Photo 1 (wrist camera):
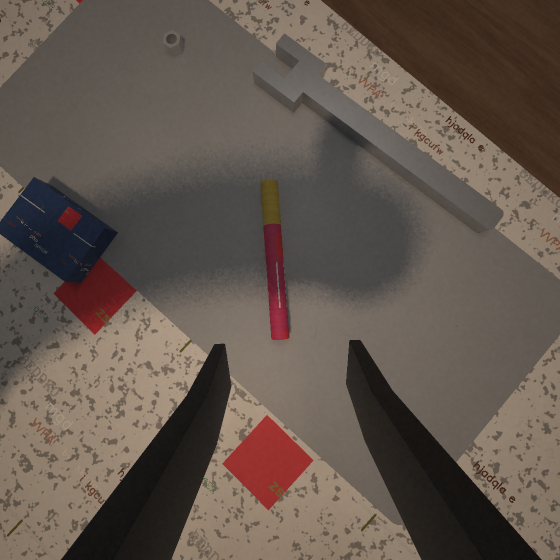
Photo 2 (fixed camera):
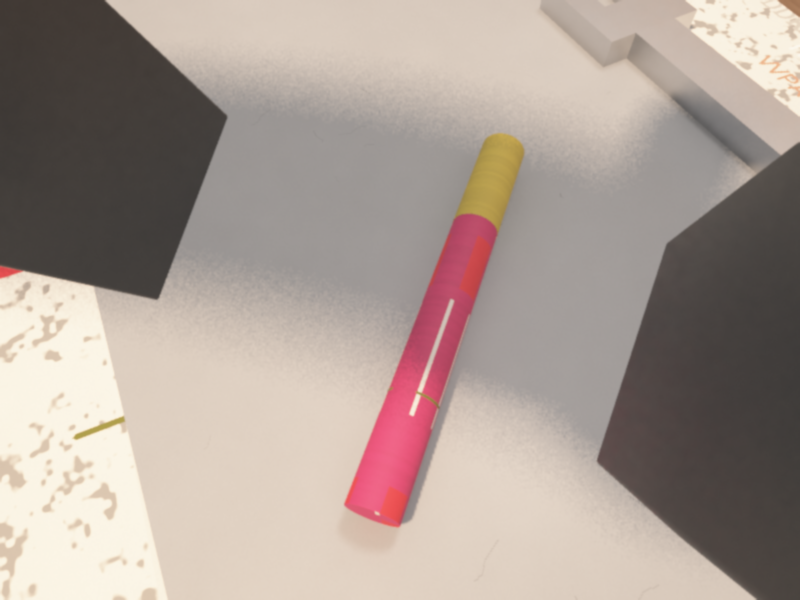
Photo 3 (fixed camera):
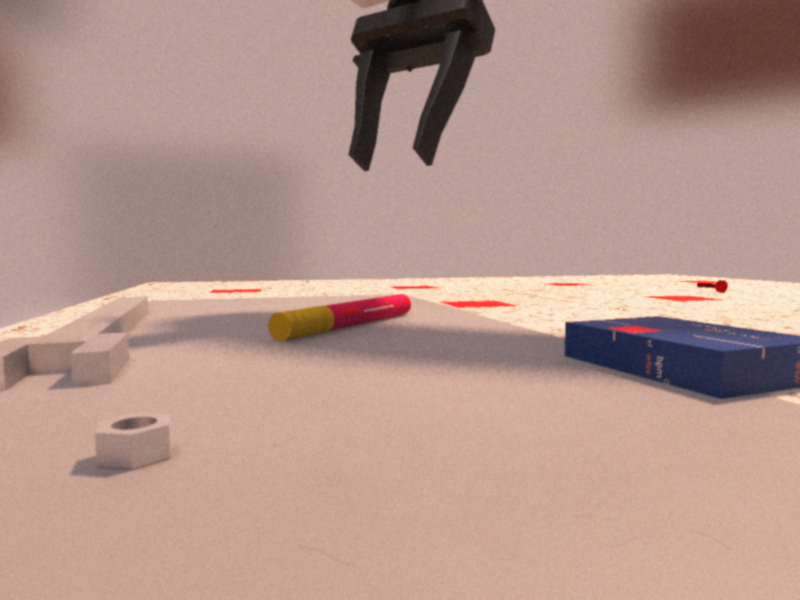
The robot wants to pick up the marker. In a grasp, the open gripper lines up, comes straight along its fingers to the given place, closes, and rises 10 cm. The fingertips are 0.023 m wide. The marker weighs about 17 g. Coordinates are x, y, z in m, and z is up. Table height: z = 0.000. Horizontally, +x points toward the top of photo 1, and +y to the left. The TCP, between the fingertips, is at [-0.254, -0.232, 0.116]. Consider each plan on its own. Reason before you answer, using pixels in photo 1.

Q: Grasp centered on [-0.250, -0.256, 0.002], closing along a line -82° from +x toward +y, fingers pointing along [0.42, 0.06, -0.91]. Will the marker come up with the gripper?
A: Open fingertips: [285, 327] and [341, 320]
Their height above the table: 0.002 m
Way in: a finger hits the marker at [280, 339].
Answer: No

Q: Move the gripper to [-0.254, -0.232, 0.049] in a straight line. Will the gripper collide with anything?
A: Path of the gripper's tip: [287, 364] to [286, 336]
Height above the table: 0.116 m to 0.049 m
Nothing is in the way.
Answer: No.
